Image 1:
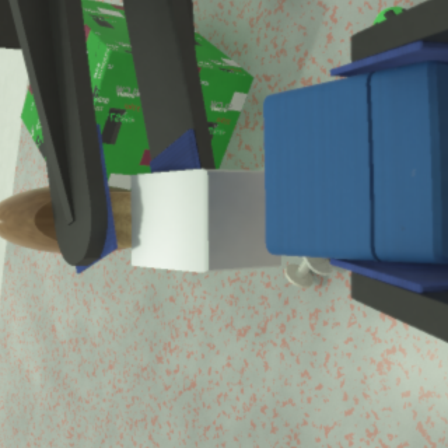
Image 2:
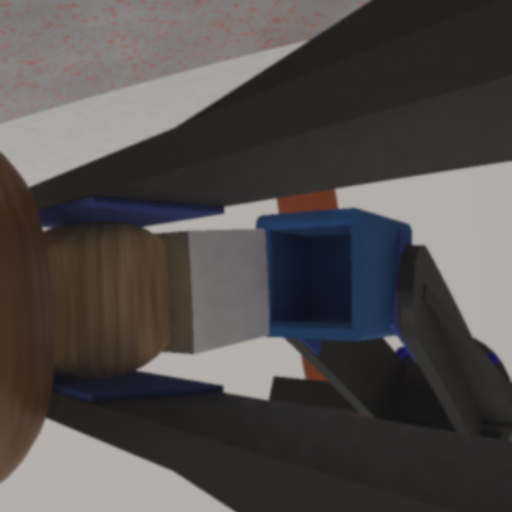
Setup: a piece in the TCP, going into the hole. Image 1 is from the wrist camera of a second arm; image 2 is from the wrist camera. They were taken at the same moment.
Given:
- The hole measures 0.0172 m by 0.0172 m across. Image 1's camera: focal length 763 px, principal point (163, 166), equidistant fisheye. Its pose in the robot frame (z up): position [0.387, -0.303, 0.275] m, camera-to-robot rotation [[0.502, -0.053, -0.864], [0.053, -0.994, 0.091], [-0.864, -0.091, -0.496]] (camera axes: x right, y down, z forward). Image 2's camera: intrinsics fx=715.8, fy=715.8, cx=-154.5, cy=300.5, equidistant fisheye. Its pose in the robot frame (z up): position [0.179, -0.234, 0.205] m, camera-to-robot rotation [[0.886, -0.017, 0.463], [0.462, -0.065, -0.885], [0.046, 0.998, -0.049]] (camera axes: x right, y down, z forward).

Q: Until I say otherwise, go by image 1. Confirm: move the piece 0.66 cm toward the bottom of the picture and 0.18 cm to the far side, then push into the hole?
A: Not yet. That move goes the wrong way. Tilt the piece's rear end 5° to the far side, pivoting on its tip. Move the piece 0.66 cm toward the top of the picture and 0.18 cm to the far side. Then push it straight in.

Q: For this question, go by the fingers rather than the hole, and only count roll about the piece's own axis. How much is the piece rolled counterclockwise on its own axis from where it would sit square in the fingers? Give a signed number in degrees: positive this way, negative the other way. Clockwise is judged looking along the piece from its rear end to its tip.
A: 0
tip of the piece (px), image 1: (245, 220)
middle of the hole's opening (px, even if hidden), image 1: (325, 175)
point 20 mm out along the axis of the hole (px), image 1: (248, 181)
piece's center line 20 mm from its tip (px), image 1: (177, 219)
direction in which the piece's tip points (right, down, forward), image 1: [0.56, -0.05, -0.83]
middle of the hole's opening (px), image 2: (308, 274)
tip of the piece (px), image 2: (227, 282)
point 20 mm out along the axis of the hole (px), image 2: (256, 271)
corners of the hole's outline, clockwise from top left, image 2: (268, 229), (348, 224), (349, 324), (268, 321)
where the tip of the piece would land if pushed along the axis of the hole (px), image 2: (278, 284)
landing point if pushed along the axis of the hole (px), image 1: (318, 219)

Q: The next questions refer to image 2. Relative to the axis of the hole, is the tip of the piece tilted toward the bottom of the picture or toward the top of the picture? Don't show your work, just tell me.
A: up

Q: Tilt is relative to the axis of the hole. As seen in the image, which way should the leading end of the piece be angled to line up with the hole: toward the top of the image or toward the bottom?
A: bottom
